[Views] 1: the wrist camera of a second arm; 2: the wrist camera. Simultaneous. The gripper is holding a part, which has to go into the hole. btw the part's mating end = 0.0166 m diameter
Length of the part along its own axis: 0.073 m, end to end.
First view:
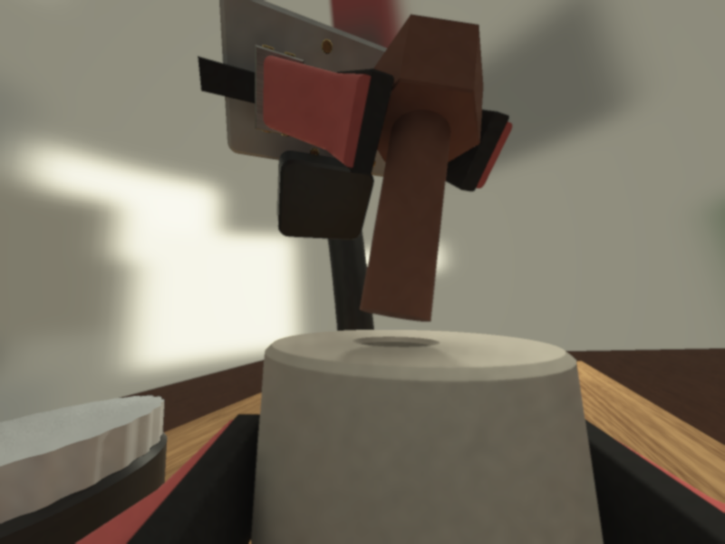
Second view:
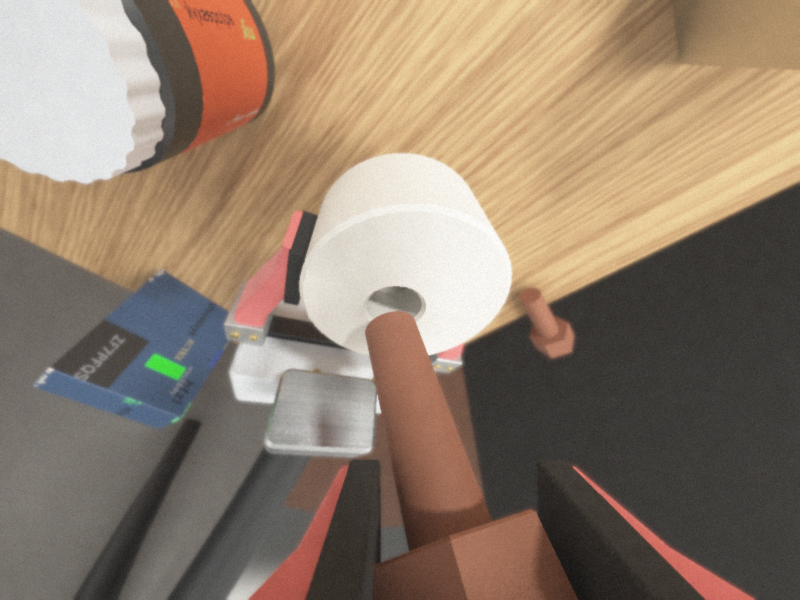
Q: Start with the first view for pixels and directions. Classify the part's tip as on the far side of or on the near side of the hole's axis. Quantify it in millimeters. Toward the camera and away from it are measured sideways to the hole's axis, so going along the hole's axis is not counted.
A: near side, 3.2 mm
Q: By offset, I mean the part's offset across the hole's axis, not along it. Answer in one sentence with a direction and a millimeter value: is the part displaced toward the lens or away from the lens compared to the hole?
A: It is displaced 3.2 mm toward the lens.
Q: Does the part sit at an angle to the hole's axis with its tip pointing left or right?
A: left
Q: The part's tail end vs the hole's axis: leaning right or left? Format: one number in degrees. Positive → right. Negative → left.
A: 9
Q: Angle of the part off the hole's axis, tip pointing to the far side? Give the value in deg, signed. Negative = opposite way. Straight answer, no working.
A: -5
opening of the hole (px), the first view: [395, 340]
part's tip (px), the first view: [394, 315]
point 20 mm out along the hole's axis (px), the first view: [393, 260]
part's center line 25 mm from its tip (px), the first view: [408, 219]
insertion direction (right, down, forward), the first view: [0.00, 0.98, -0.18]
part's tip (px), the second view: [390, 329]
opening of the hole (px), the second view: [394, 309]
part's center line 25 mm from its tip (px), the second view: [412, 404]
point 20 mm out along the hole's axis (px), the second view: [398, 362]
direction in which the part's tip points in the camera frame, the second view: [-0.24, -0.68, 0.70]
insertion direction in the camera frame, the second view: [-0.06, -0.70, 0.72]
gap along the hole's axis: 6.1 mm
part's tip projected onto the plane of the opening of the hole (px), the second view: [390, 314]
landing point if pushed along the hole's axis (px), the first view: [395, 342]
